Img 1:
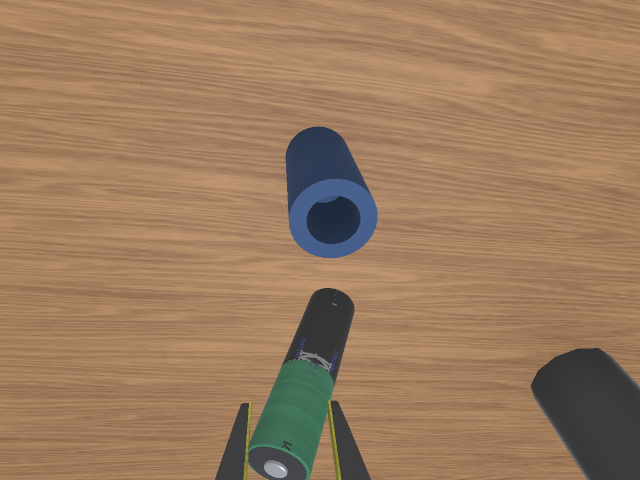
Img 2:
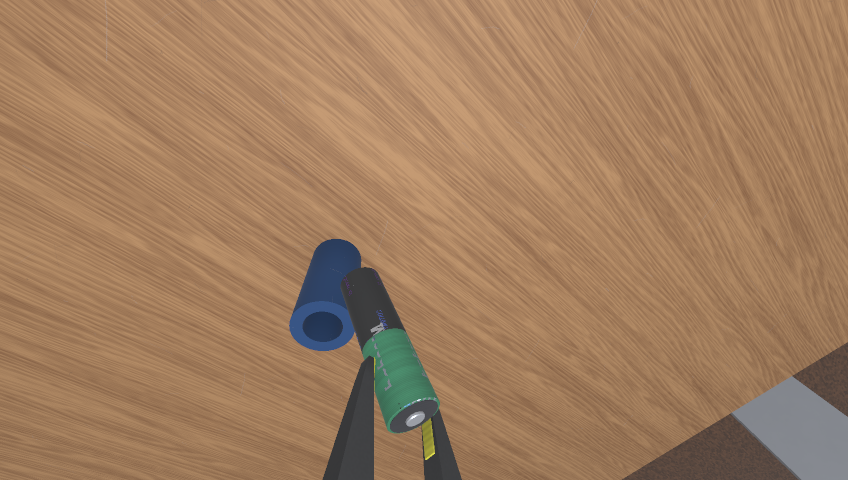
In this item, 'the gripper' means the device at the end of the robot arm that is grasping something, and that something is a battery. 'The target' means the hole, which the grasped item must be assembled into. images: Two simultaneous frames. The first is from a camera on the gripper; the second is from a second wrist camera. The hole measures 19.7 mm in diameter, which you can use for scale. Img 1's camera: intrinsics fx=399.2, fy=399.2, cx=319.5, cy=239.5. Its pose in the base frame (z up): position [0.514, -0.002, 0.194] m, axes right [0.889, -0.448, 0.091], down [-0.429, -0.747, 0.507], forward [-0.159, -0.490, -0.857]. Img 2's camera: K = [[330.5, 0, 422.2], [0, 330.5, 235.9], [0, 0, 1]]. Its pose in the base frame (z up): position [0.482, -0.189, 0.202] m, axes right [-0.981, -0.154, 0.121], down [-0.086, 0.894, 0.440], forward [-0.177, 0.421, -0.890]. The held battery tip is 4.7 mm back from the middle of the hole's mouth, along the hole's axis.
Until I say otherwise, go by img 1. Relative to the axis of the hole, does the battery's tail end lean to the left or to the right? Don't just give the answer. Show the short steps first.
Tip at (332, 305)
50 mm back along its center line: (293, 416)
If it were straight, that would be at (352, 417)
The difference has a component of 57.6 px to the left
At about 3.42 px/mm, that's 57.6 / 3.42 = 16.8 mm
Its tail end leans asin(16.8 / 50) = 20° that way, so its tip points to the right
Final answer: left
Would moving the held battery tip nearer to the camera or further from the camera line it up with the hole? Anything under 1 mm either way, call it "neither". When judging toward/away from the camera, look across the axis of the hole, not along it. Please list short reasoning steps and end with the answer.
Img 1: tip at (332, 305), hole at (333, 220)
Img 2: tip at (360, 282), hole at (322, 327)
Let g be the gap along the axis, d the offset away from img 1's camera, and s the offset to the right in img 1
s ≈ -7.2 mm
In img 1 it looks 32.4 mm out along the axis: 0.48 g + 0.88 d + 0.05 s = 32.4
In img 2 it looks -21.8 mm out along the axis: 0.67 g - 0.74 d - 0.11 s = -21.8
Solving: g = 4.6 mm, d = 34.7 mm
Final answer: nearer
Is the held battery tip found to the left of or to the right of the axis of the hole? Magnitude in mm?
left, 7.2 mm
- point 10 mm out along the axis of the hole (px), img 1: (337, 234)
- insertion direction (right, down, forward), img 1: [-0.09, -0.51, 0.86]
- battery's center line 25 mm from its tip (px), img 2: (376, 322)
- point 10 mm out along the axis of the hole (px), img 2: (319, 341)
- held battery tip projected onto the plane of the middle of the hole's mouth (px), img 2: (360, 276)
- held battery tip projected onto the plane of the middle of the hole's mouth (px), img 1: (330, 298)
